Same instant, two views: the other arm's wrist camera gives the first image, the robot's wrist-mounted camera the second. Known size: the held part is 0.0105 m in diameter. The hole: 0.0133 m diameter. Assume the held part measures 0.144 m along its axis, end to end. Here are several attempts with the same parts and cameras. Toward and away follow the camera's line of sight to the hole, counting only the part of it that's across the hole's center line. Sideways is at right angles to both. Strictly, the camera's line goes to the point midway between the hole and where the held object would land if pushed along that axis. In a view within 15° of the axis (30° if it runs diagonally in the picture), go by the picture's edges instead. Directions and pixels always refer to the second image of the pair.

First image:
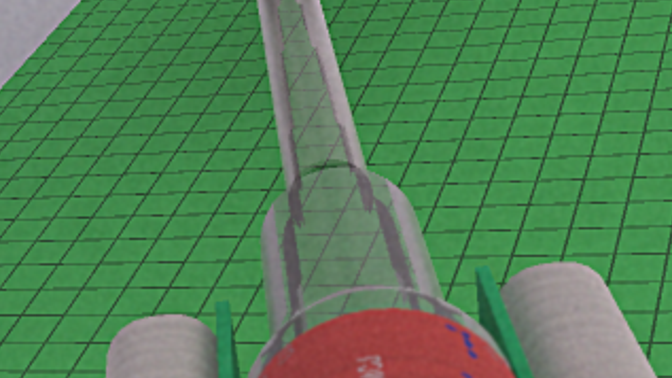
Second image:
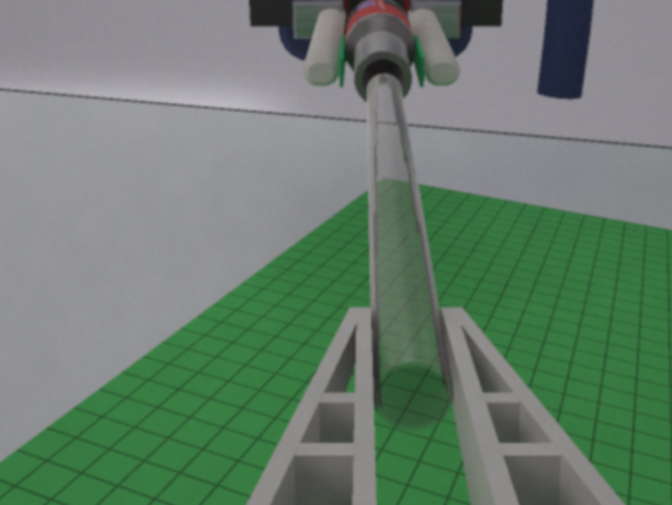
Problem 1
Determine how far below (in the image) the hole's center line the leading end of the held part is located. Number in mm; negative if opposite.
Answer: 0.0

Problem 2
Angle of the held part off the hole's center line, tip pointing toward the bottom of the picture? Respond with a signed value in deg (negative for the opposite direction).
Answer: 0

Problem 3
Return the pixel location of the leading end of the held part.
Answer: [384, 90]

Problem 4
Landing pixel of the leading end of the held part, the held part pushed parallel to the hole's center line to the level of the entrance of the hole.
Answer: [383, 79]

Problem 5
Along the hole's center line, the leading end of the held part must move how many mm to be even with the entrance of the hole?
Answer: 12.8 mm

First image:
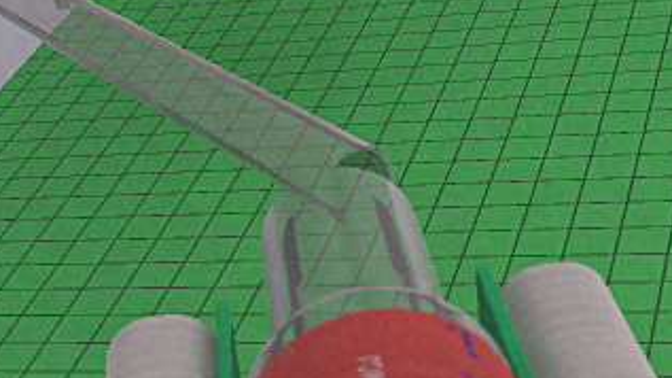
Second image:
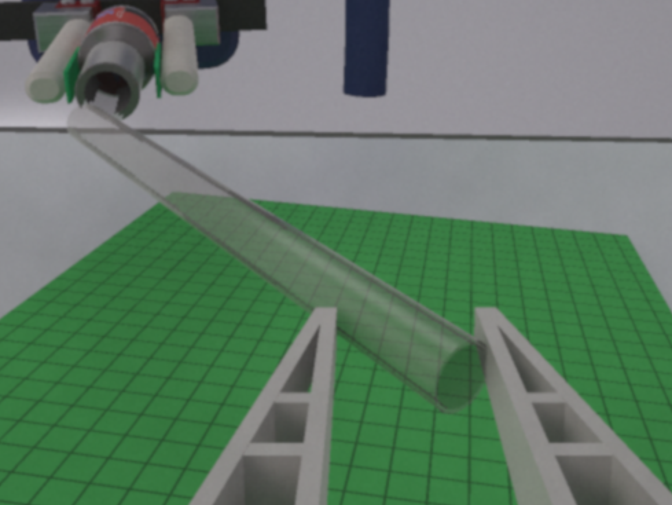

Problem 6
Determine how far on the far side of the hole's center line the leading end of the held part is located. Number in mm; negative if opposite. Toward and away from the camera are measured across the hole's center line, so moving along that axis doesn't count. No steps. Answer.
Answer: 3.6

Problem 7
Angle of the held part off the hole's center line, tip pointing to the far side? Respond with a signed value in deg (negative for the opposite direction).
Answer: 11

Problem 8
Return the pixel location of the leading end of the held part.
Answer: [86, 123]

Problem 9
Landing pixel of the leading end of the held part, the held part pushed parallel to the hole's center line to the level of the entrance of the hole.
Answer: [94, 101]

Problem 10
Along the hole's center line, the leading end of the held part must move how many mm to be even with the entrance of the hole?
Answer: 21.7 mm

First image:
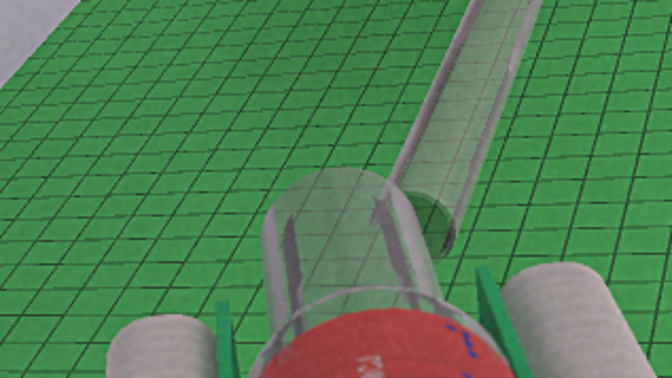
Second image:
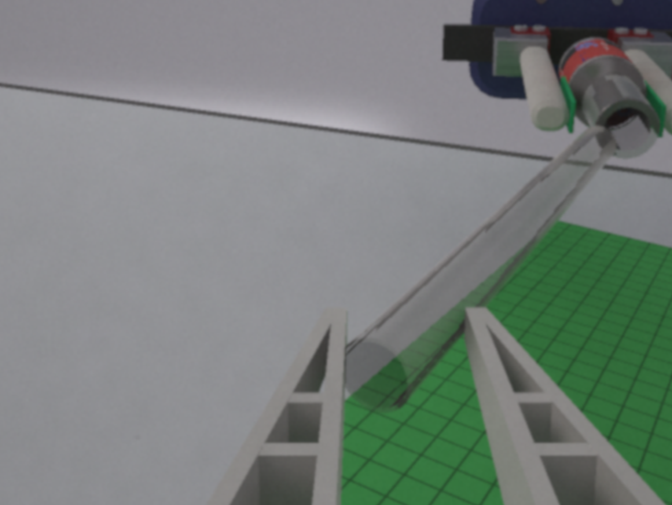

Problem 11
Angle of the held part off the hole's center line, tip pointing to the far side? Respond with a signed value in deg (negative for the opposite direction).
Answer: 13

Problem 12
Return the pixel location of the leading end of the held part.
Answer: [597, 143]

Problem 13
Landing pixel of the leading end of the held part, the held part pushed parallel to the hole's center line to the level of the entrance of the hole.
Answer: [594, 136]

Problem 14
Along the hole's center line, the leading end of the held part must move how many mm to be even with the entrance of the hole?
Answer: 6.8 mm

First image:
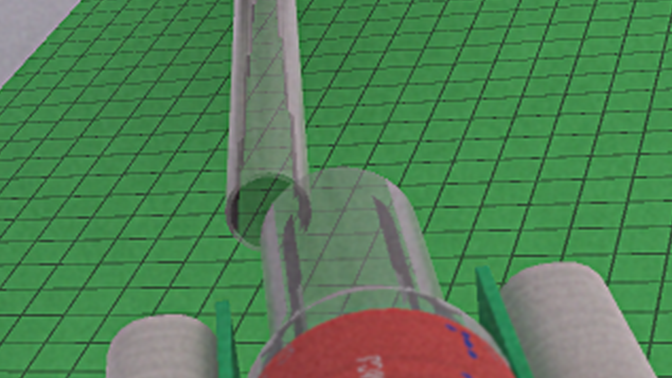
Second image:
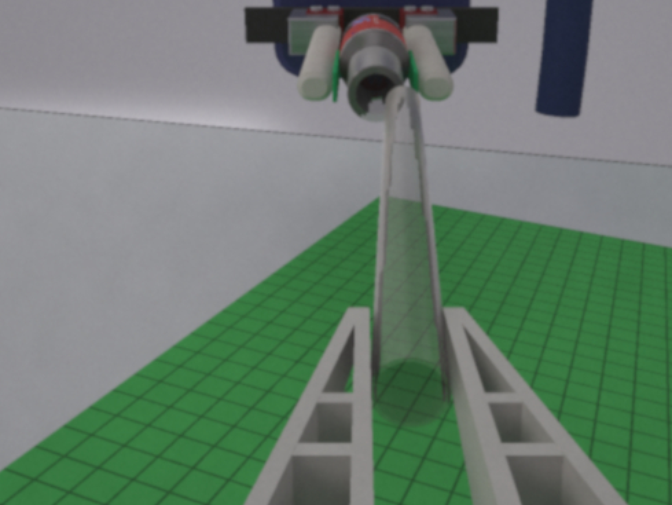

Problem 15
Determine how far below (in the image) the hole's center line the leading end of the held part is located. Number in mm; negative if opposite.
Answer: -0.2

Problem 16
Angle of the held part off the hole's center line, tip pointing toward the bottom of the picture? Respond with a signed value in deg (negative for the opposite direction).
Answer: 0

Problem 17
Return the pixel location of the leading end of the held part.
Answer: [402, 102]

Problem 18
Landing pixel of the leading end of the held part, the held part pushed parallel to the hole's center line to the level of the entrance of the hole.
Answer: [401, 93]

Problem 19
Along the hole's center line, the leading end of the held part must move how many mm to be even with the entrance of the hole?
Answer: 10.8 mm
